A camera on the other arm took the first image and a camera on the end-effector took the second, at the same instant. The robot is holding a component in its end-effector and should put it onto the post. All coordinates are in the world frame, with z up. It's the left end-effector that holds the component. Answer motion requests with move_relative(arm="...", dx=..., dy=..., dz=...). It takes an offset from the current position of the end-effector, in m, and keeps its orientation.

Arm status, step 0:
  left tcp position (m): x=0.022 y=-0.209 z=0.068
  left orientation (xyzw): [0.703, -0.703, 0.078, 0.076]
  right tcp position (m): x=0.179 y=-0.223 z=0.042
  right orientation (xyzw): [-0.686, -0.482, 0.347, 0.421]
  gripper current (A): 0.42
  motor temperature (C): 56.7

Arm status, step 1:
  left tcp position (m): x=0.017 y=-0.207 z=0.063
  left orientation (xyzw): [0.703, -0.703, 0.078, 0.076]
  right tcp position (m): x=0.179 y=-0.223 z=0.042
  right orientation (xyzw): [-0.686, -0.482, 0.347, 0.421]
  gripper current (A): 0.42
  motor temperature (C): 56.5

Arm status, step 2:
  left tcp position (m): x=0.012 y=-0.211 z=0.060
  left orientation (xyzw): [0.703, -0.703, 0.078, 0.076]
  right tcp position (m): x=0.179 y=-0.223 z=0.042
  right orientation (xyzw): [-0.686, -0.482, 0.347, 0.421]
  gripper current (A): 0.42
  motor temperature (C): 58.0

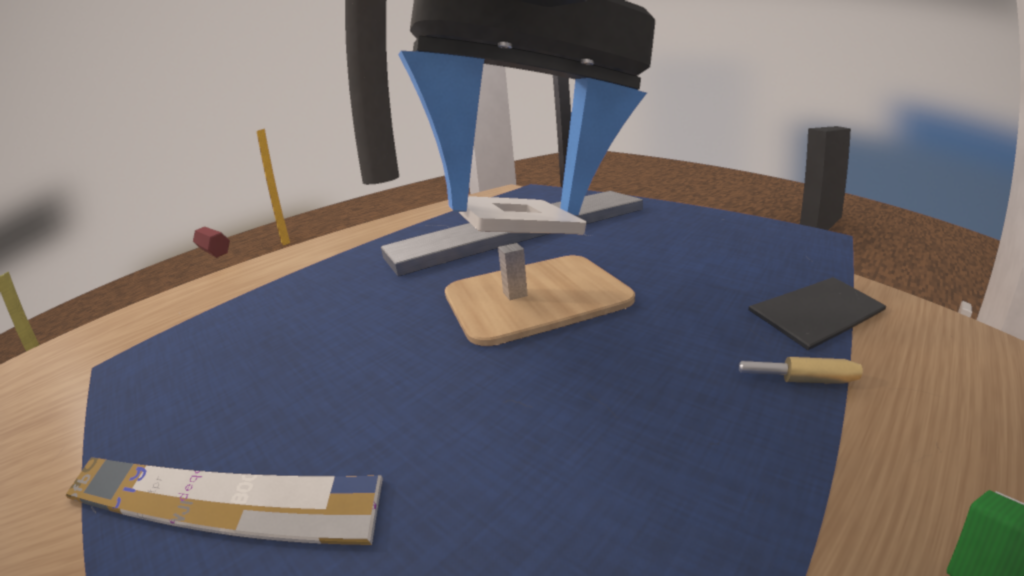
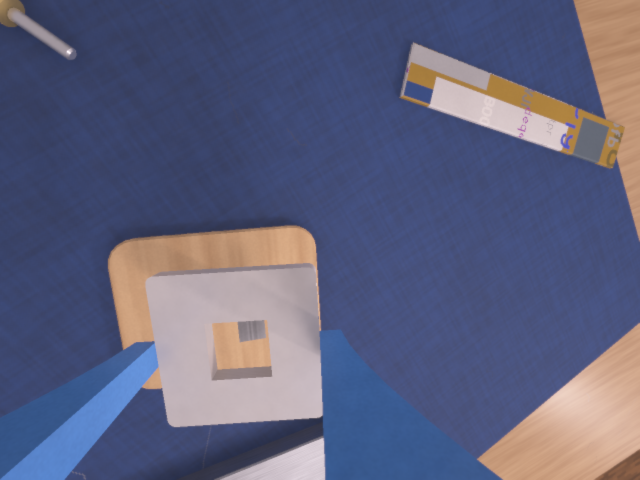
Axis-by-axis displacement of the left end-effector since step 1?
x=-0.005 y=-0.004 z=-0.003
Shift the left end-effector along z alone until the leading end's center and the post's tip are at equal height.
move_relative(arm="left", dx=0.000, dy=0.000, dz=-0.013)
